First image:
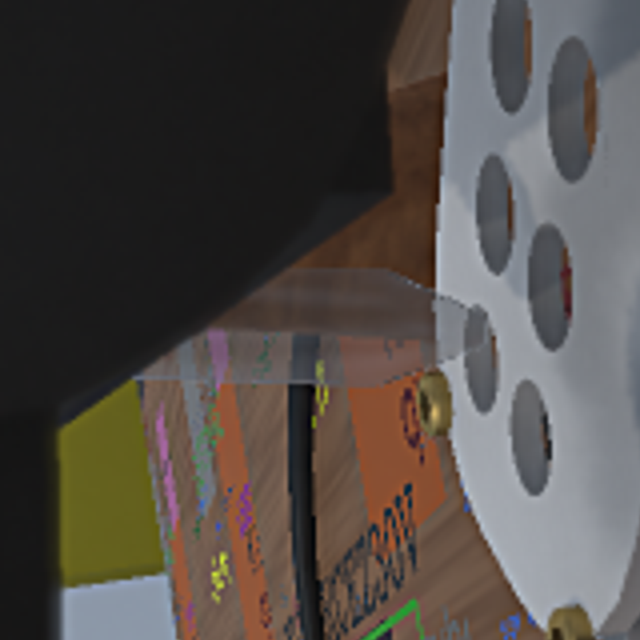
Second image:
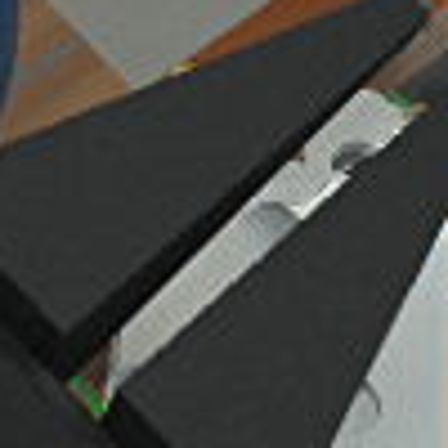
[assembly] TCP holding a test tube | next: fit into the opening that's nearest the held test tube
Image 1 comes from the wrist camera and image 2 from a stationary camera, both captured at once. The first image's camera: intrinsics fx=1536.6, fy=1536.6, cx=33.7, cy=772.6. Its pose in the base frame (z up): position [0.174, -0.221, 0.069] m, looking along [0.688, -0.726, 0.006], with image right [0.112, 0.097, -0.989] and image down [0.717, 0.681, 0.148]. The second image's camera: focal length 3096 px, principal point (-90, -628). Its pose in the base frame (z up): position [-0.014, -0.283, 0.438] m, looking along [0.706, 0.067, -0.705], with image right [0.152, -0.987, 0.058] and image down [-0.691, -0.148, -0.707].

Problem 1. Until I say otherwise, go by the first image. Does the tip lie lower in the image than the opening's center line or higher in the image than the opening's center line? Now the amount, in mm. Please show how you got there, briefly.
Tip at (487, 331), opening at (549, 287)
Gap along the axis ≈ 5.2 mm
Pushed straight in, it lands at (557, 320)
Its miss has a component of 34.0 px down in the image
Scale that way ≈ 14.07 px/mm
Offset = 34.0 / 14.07 = 2.4 mm
=> lower, 2.4 mm
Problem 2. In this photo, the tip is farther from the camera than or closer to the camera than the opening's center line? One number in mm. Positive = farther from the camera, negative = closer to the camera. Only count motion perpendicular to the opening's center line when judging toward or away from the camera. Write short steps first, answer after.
The first image: tip at (487, 331), opening at (549, 287)
The second image: tip at (261, 199), opening at (271, 229)
Let g be the gap along the axis, d the offset away from the first image's camera, and s the offset downward in the first image
s ≈ 2.4 mm
In the first image it looks 4.5 mm out along the axis: 0.94 g + 0.34 d = 4.5
In the second image it looks -2.5 mm across the axis (right is positive): 0.78 d - 0.63 s = -2.5
Solving: g = 5.2 mm, d = -1.3 mm
=> -1.3
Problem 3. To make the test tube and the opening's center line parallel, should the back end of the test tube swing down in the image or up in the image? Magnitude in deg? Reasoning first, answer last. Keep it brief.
Tip at (487, 331)
20 mm back along its center line: (222, 326)
If it were straight, that would be at (217, 371)
The difference has a component of 45.0 px up in the image
At about 13.64 px/mm, that's 45.0 / 13.64 = 3.3 mm
Its back end leans asin(3.3 / 20) = 9° that way, so its tip points down in the image
=> down, 9 degrees
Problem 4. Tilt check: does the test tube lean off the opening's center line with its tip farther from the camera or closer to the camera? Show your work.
If it were straight, the test tube would be seen about 72° from end-on
It's seen about 96° from end-on
Its back end leans 96 - 72 = 24° farther from the camera, so its tip points closer to the camera
=> closer
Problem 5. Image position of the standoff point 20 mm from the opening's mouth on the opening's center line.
(281, 328)
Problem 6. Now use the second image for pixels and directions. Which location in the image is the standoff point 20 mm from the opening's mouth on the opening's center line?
(290, 157)
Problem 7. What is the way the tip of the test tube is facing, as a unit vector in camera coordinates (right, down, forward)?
[-0.48, 0.61, 0.63]
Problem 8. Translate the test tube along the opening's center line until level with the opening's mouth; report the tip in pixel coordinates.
(257, 217)
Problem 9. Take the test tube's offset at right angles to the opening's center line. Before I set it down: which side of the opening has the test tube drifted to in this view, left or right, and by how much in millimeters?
Left, 2.5 millimeters
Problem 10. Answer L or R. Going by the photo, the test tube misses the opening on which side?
L
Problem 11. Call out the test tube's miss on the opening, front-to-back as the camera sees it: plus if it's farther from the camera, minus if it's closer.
+1.1 mm
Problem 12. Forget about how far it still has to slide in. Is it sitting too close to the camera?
No
